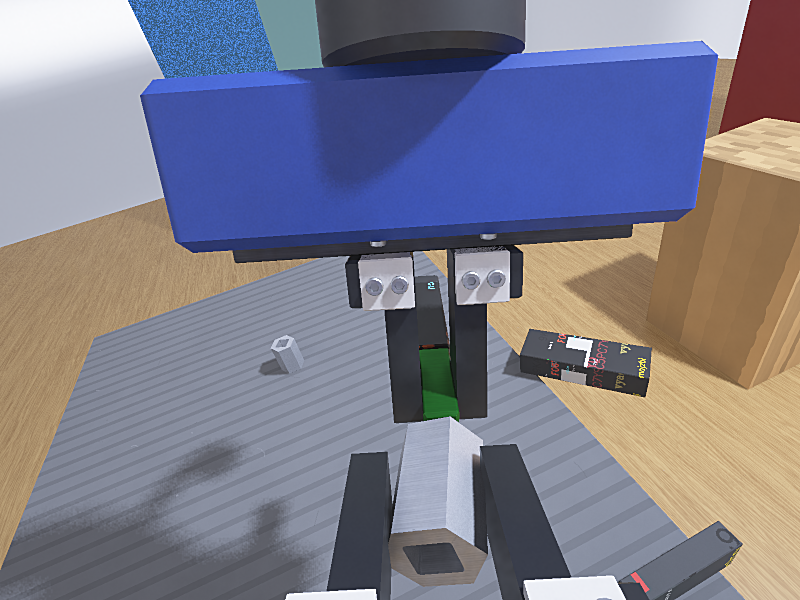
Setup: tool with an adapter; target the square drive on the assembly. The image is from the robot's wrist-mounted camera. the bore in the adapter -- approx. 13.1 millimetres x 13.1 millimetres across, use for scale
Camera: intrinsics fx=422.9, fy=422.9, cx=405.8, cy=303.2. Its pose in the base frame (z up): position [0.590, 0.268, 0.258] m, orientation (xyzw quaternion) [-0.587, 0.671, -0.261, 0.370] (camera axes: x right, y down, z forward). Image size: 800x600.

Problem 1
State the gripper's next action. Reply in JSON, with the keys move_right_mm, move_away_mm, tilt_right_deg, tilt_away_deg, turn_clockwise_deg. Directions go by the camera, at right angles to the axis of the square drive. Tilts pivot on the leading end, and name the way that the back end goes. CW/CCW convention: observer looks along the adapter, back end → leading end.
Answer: {"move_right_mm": 1.1, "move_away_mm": 3.3, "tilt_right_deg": 8, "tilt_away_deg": 3, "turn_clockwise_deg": 17}

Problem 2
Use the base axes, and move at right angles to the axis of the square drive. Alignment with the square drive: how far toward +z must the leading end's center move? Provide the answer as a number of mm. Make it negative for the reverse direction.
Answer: -3

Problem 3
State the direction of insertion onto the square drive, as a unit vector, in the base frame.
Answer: [1.00, 0.00, -0.07]

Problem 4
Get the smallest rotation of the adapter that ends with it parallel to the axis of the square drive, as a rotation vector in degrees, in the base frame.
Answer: [1, -4, 8]

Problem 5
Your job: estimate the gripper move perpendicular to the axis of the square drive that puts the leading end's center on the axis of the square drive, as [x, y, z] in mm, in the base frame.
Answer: [-0.2, -0.9, -3.3]
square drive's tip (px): [441, 427]
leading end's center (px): [440, 446]
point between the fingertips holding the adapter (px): [435, 477]
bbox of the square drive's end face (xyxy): [426, 415, 456, 438]
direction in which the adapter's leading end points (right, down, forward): [0.12, -0.50, 0.86]

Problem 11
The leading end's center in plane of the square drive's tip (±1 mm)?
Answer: no
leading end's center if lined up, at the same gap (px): [444, 452]
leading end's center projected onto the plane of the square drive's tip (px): [437, 421]
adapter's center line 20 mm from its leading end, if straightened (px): [447, 502]
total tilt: 9°
